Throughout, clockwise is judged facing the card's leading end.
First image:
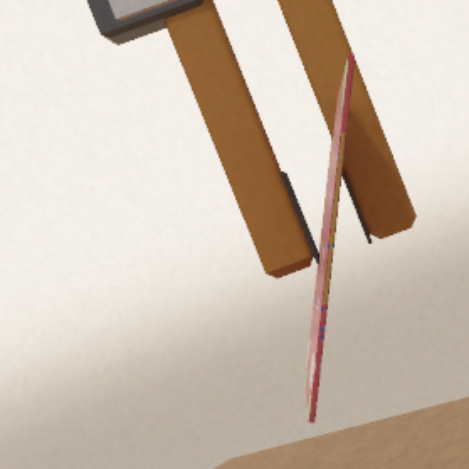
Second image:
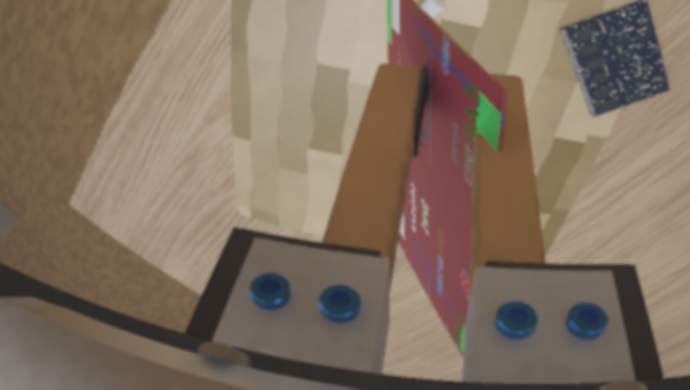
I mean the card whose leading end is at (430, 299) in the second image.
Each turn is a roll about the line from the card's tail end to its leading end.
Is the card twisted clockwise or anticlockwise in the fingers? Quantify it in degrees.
clockwise, 27.6 deg
